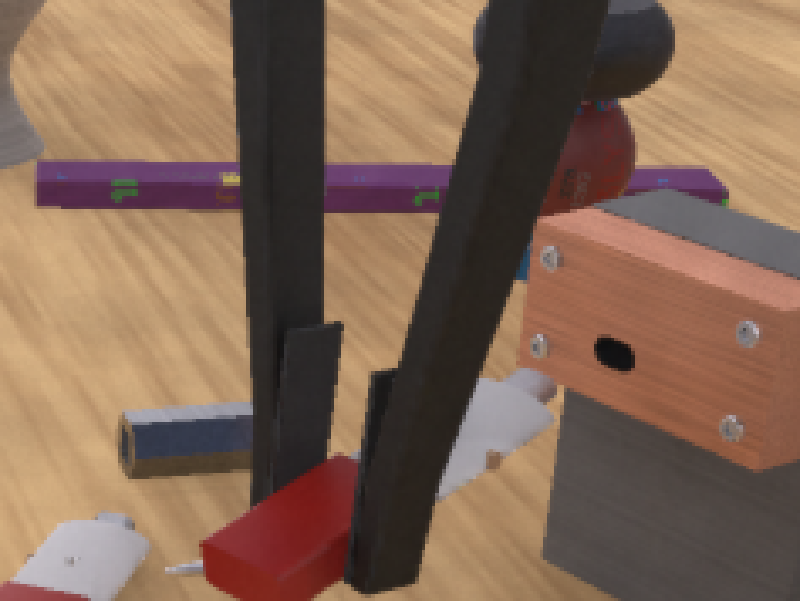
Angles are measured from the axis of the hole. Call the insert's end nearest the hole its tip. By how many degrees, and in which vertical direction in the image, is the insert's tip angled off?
15° up

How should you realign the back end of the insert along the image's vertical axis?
Tilt it up

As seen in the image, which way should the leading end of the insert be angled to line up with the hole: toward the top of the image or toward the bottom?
bottom

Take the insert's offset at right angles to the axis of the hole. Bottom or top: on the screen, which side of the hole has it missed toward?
bottom
